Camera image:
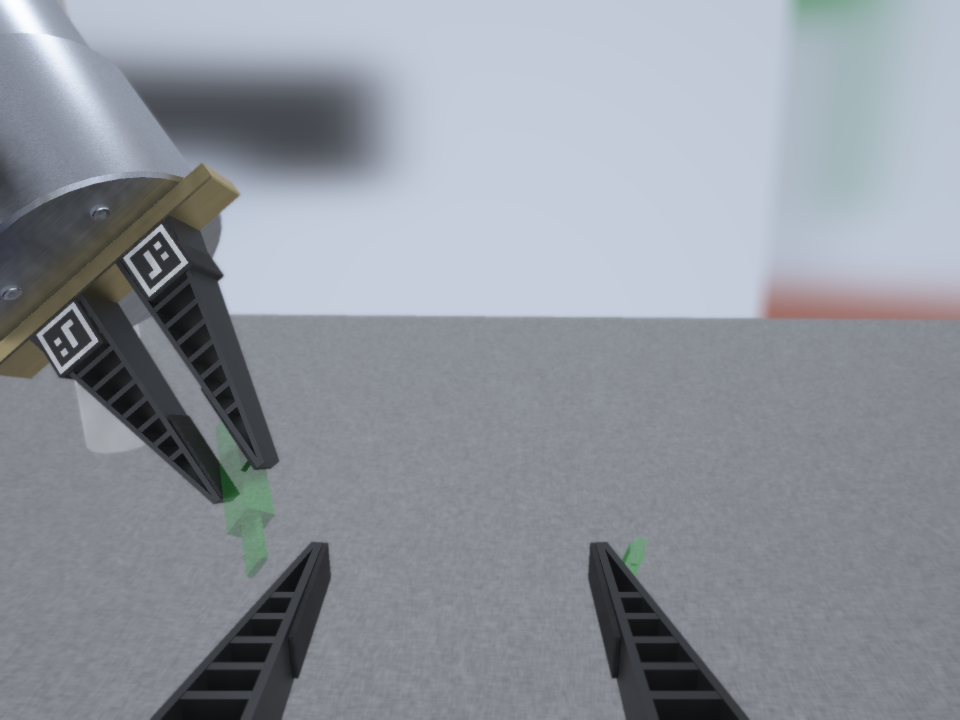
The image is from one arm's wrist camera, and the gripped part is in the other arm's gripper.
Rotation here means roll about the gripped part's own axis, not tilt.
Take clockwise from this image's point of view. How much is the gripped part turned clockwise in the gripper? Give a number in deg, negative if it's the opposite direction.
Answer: -16
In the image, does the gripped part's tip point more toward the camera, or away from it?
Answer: Toward
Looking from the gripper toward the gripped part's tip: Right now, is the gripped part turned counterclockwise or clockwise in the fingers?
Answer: Clockwise
